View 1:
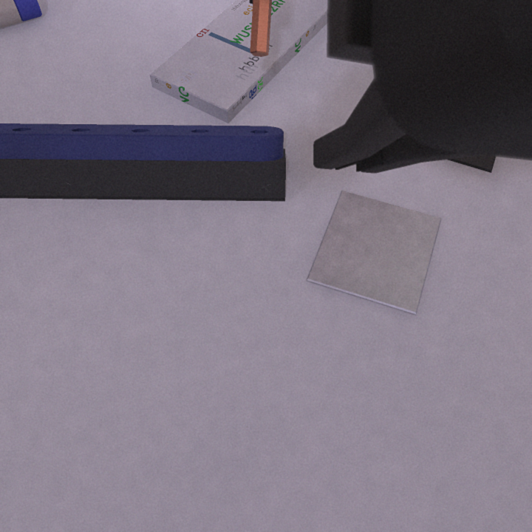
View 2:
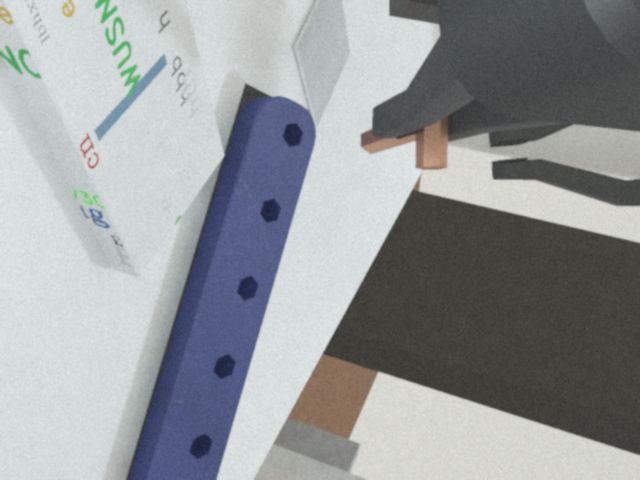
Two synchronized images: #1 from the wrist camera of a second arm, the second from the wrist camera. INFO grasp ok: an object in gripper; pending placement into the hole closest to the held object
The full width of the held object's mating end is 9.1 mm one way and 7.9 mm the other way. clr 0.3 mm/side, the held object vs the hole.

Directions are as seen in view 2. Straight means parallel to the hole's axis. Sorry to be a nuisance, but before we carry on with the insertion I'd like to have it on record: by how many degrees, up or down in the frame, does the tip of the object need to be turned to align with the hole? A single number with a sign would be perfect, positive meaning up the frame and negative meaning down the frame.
+9°
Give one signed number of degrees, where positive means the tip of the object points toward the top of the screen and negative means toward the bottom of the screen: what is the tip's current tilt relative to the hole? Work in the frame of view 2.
-9
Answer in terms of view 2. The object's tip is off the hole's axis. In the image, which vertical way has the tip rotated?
Down
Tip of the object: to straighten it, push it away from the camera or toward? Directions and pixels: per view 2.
Toward
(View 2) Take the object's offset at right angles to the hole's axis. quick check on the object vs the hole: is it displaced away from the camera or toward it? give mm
away from the camera, 5.4 mm
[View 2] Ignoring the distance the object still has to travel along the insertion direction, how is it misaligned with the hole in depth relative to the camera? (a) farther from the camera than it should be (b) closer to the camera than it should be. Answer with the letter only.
a
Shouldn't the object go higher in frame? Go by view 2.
Yes
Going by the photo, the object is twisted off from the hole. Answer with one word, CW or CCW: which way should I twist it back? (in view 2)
CW
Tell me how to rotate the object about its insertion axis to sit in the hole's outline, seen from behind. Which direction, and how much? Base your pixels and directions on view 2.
Clockwise, 15 degrees
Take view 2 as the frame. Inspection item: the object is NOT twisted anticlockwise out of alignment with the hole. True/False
False
